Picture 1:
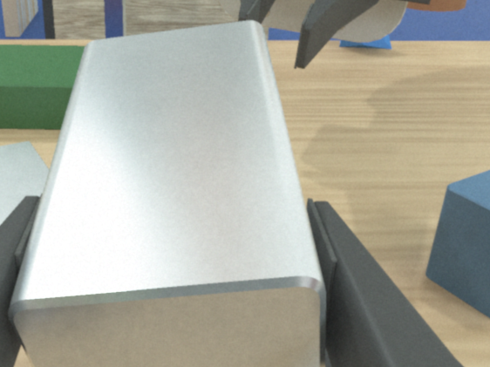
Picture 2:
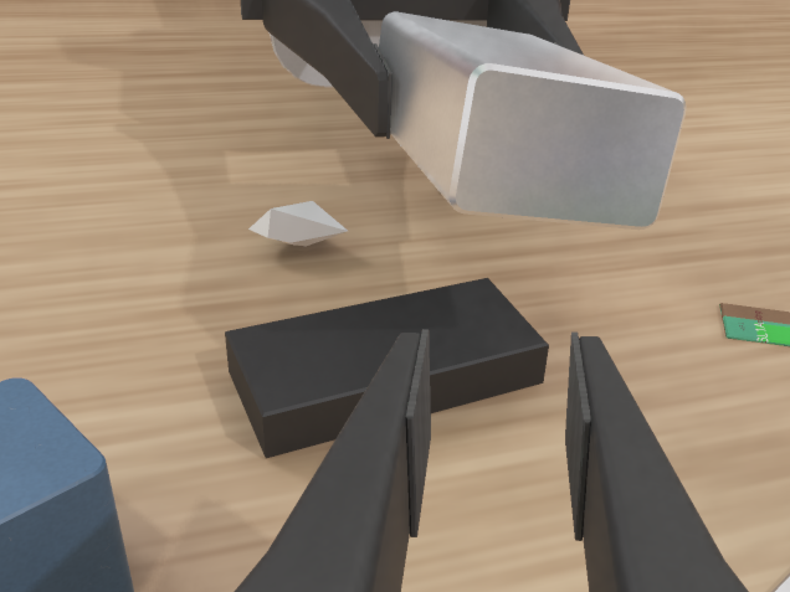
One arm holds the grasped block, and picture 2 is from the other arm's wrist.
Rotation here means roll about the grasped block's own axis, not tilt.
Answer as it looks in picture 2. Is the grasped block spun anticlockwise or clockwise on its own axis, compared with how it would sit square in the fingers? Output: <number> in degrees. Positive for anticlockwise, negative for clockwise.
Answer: -9
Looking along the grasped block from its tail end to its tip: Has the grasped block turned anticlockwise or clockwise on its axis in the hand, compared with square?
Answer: Anticlockwise
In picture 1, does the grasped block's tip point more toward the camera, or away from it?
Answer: Away
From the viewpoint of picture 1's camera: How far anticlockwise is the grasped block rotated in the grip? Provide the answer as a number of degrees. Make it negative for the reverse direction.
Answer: +9
